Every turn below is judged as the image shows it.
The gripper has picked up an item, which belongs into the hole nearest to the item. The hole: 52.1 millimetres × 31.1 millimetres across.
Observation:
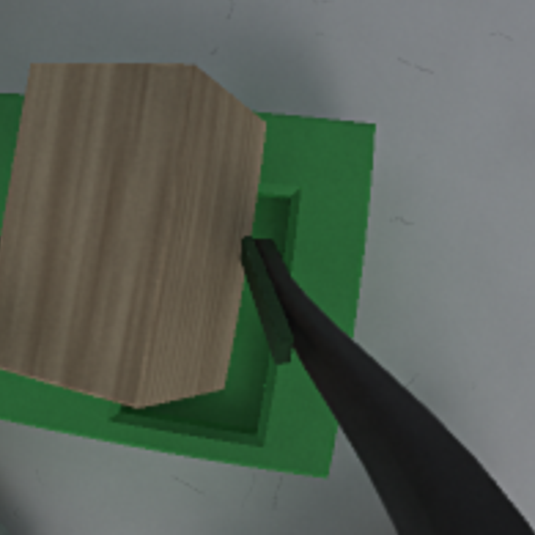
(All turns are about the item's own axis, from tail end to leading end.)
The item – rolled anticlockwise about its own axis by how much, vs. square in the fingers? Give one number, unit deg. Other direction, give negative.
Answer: -9.9
